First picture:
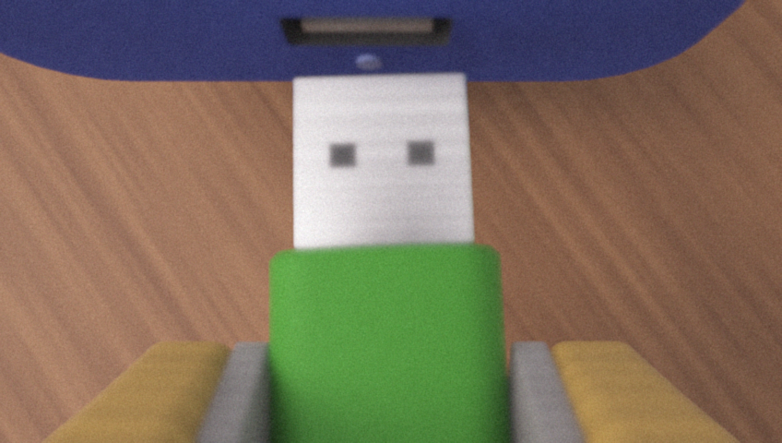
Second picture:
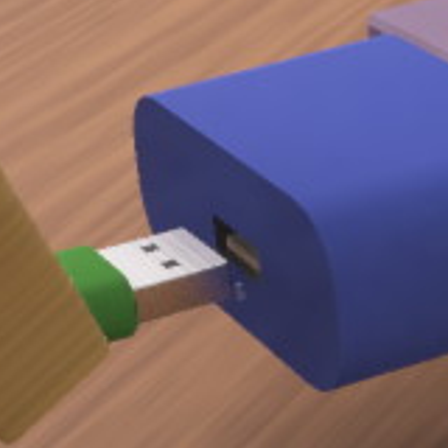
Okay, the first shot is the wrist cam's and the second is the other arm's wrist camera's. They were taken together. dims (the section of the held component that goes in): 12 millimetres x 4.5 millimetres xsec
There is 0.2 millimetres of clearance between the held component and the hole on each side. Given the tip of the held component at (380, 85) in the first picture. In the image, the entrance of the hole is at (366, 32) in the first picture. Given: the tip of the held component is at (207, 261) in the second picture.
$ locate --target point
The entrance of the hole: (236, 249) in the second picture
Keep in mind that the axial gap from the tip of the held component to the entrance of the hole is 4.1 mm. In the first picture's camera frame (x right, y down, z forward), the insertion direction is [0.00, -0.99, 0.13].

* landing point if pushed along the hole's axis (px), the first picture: (380, 32)
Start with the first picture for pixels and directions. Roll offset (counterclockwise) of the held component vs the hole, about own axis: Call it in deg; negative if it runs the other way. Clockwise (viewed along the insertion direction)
0.0
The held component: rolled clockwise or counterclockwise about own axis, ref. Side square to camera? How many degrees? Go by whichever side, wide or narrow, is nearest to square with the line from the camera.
counterclockwise, 0.4°
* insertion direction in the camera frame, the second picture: [0.91, -0.24, 0.32]
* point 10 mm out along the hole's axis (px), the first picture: (366, 166)
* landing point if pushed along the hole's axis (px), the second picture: (240, 252)
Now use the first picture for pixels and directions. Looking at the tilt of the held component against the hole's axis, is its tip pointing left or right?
left
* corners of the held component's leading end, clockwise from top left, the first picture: (292, 76), (466, 71), (459, 94), (301, 98)
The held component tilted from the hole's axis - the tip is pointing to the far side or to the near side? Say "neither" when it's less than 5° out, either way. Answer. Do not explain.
neither
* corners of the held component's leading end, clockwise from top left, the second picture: (183, 226), (229, 261), (233, 298), (187, 262)
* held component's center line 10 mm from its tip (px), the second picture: (127, 284)
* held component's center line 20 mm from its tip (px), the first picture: (388, 368)
